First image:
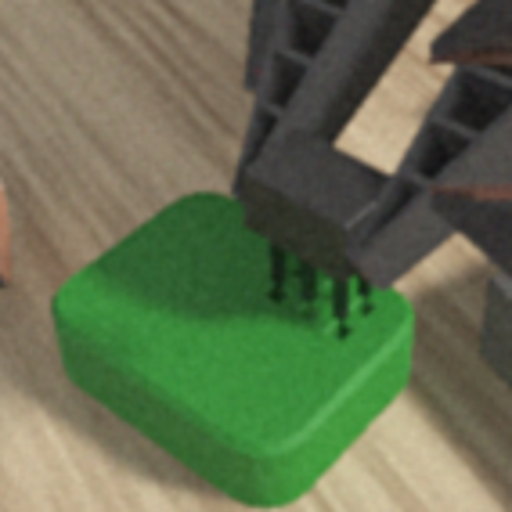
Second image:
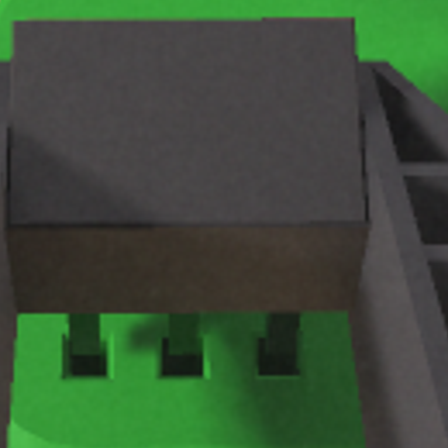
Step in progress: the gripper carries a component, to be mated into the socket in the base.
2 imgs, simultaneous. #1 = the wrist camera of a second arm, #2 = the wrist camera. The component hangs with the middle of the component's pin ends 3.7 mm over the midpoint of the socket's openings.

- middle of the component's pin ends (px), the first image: (321, 286)
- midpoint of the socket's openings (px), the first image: (321, 300)
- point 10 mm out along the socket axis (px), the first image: (320, 265)
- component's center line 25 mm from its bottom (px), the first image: (321, 194)
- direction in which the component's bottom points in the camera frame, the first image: [0.01, 0.77, 0.64]
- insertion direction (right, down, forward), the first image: [0.01, 0.77, 0.64]
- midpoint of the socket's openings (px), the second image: (182, 311)
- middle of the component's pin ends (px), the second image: (182, 295)
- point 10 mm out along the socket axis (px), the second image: (183, 260)
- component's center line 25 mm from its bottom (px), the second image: (184, 151)
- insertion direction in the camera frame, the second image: [0.01, 0.55, 0.84]
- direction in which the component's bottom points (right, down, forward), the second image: [0.01, 0.55, 0.84]
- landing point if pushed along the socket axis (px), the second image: (182, 314)
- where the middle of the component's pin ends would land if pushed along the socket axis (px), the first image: (321, 299)

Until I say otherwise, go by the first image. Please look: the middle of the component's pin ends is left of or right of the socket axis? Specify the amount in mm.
right, 0.2 mm

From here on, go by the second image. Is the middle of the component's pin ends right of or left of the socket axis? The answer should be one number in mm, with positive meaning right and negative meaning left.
0.0
